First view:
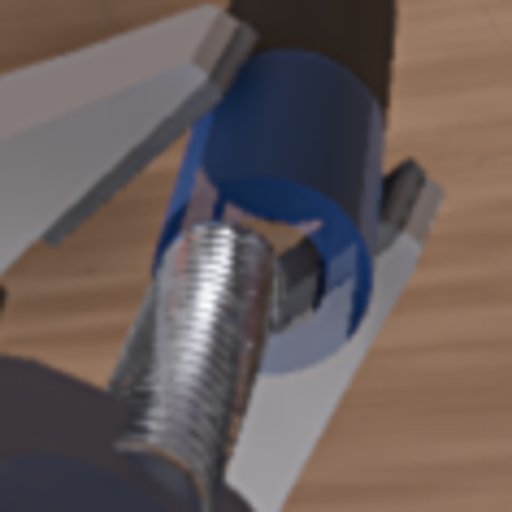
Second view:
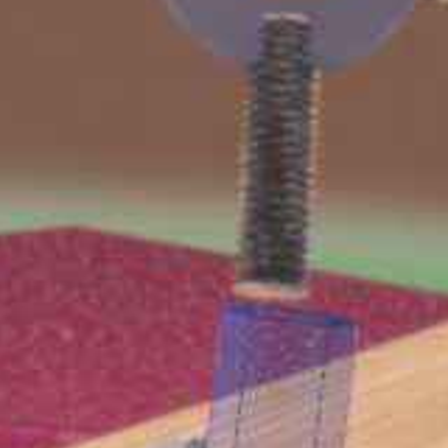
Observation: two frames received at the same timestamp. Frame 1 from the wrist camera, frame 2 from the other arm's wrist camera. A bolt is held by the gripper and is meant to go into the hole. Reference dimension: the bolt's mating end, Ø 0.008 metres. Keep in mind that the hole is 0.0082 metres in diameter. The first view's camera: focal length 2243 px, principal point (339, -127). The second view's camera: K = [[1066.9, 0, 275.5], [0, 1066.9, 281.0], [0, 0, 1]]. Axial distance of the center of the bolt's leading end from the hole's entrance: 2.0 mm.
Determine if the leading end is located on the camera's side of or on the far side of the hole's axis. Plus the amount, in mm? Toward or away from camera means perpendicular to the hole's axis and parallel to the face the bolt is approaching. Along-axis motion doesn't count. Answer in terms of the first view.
0 mm
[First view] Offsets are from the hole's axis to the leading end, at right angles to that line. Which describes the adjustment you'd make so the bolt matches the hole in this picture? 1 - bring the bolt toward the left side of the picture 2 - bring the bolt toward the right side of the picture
2
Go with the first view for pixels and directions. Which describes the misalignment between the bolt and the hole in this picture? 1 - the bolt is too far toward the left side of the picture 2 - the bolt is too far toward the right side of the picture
1
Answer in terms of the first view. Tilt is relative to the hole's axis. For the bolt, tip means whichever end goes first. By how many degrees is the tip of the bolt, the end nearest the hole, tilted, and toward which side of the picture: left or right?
4° to the right
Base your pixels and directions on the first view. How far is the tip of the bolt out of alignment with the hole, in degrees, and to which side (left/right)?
4 degrees, right
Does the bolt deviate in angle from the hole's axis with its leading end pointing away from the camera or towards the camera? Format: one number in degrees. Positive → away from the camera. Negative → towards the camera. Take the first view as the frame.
3
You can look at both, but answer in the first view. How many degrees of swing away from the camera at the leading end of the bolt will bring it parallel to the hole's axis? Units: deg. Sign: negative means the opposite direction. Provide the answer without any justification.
-3
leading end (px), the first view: (223, 277)
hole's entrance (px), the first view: (262, 277)
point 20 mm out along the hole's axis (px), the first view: (229, 449)
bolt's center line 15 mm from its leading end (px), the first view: (180, 388)
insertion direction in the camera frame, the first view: [0.06, -0.30, 0.95]
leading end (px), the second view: (271, 294)
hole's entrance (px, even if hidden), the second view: (291, 316)
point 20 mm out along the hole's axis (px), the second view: (315, 128)
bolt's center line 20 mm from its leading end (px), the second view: (281, 105)
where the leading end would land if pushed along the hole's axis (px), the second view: (269, 312)
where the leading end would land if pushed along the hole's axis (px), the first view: (226, 263)
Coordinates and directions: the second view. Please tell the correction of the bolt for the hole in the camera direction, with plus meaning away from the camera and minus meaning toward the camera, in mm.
+1 mm
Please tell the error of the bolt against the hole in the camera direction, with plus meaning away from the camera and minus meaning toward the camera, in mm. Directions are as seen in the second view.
-1 mm
